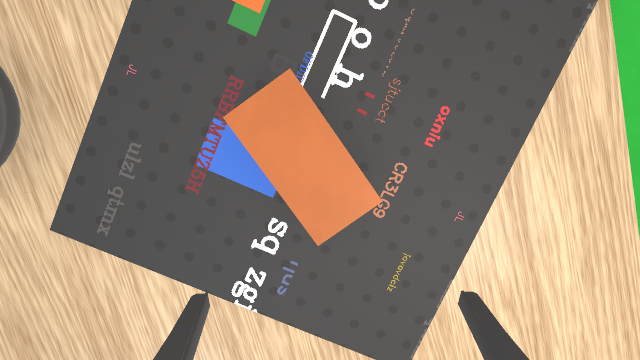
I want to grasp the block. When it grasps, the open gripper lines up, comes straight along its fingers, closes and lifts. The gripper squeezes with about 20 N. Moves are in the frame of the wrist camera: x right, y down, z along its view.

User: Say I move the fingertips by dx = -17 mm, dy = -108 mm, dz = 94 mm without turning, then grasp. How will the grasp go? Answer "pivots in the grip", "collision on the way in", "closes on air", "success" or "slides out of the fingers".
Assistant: slides out of the fingers

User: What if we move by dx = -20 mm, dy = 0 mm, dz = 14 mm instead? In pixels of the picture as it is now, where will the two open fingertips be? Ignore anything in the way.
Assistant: [171, 288] and [399, 286]

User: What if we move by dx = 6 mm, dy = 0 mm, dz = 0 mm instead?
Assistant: [224, 299] and [474, 297]

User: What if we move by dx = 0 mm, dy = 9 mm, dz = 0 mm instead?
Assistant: [209, 322] and [459, 320]

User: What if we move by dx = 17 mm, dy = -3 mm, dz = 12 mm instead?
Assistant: [260, 281] and [490, 279]

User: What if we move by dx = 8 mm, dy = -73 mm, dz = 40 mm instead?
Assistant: [251, 120] and [444, 122]

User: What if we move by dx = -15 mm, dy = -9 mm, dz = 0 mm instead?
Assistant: [170, 275] and [421, 273]

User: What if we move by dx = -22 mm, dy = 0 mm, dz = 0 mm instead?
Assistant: [151, 299] and [402, 297]
